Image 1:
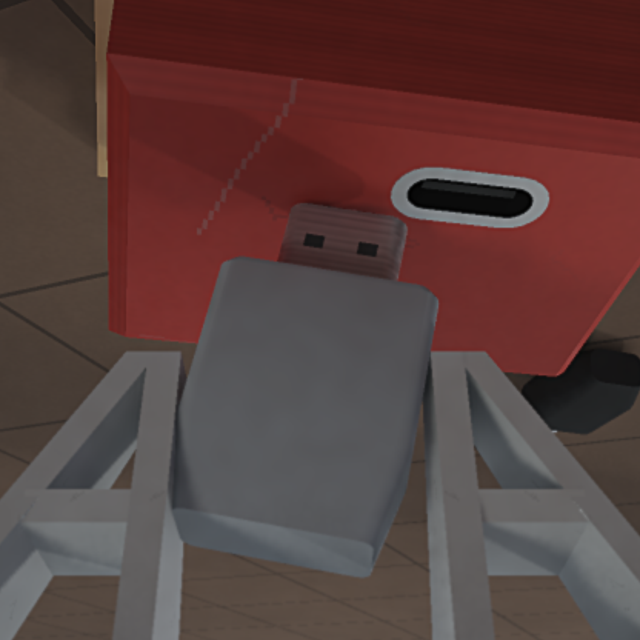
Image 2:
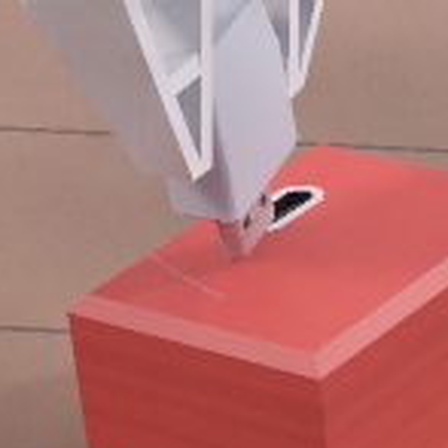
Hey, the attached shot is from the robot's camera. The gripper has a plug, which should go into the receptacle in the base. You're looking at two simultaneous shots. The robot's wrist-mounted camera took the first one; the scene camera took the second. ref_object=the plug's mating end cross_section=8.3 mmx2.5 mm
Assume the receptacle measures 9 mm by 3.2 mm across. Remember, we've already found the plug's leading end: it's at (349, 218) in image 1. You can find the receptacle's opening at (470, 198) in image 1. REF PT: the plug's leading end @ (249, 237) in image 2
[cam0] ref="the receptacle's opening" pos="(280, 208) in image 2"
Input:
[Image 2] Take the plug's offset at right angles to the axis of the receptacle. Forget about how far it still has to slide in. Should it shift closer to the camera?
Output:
No
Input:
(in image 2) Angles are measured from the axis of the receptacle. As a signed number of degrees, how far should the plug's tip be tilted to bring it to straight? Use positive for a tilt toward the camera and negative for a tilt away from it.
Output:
+10°
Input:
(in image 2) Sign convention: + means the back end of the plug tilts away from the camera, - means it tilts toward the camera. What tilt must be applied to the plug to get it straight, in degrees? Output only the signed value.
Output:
+10
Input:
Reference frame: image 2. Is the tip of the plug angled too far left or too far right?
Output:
Too far right
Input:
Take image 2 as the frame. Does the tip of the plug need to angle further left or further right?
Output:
Further left
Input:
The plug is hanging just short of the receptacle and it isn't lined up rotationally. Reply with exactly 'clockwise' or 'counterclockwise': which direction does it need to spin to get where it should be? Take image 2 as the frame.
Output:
clockwise
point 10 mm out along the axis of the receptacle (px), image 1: (481, 317)
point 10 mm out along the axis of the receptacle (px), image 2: (270, 115)
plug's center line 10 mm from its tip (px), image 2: (231, 152)
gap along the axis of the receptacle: 0.0009 m
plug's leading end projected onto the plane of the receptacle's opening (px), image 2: (250, 245)
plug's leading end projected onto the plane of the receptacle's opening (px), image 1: (349, 208)
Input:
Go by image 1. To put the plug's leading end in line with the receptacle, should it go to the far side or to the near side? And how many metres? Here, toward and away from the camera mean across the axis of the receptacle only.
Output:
0.0001 m to the near side
